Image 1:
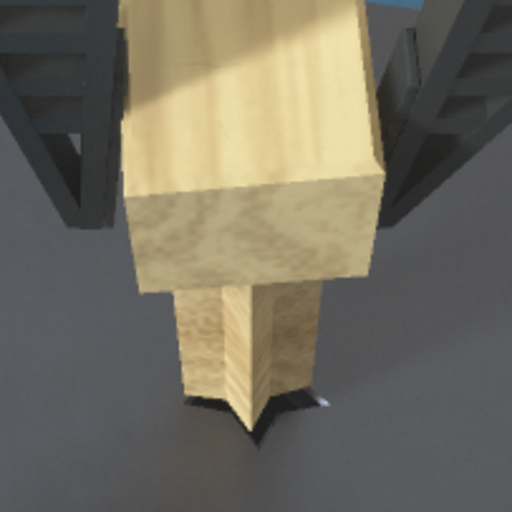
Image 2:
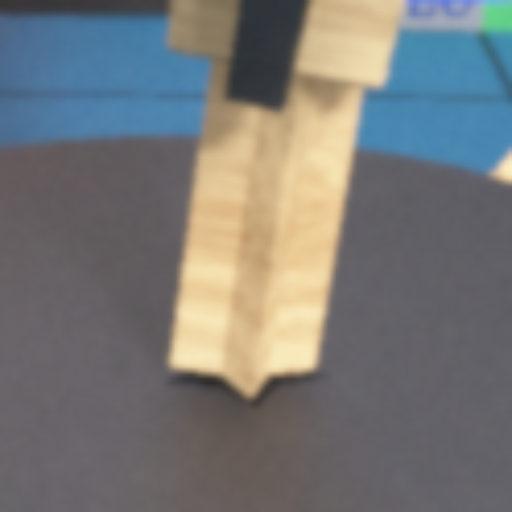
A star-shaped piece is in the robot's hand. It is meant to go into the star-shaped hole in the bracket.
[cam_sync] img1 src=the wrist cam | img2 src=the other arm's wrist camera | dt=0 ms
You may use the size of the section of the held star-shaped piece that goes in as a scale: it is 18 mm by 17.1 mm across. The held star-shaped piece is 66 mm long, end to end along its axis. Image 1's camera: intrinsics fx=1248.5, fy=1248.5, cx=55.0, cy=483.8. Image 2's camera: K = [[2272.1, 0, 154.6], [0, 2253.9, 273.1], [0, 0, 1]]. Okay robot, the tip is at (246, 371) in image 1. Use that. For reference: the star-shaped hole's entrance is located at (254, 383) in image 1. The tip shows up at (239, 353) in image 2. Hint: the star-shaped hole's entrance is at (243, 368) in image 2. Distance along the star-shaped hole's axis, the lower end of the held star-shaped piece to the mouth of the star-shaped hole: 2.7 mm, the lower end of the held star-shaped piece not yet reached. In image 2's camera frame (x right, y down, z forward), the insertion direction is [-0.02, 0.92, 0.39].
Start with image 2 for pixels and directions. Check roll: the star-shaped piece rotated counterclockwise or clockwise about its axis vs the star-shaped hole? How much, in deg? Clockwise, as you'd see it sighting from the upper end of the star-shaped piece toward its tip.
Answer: 0 degrees
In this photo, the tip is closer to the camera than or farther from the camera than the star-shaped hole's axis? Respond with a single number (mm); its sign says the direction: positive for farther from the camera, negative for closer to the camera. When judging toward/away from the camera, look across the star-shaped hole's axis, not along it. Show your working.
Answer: Image 2: tip at (239, 353), star-shaped hole at (243, 368)
Image 1: tip at (246, 371), star-shaped hole at (254, 383)
Let g be the gap along the axis, d the offset away from image 2's camera, and s the offset to the right in image 2
s ≈ -0.6 mm
In image 2 it looks 1.8 mm out along the axis: 0.9 g + 0.43 d = 1.8
In image 1 it looks -1.5 mm across the axis (right is positive): 0.91 d + 0.42 s = -1.5
Solving: g = 2.7 mm, d = -1.4 mm
Final answer: -1.4
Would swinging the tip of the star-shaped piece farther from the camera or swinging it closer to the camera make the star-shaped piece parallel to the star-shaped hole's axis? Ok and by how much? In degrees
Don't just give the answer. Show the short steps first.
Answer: If it were straight, the star-shaped piece would be seen about 65° from end-on
It's seen about 56° from end-on
Its upper end leans 65 - 56 = 9° closer to the camera, so its tip points farther from the camera
Final answer: 9 degrees closer
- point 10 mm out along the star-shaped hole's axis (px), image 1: (264, 345)
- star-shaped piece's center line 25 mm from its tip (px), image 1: (245, 285)
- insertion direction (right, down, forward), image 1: [0.00, 0.46, 0.89]
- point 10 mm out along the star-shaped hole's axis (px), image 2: (245, 296)
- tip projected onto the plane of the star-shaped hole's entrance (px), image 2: (238, 373)
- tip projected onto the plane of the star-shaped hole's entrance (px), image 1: (243, 381)
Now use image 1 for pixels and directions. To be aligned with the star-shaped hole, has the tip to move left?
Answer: no
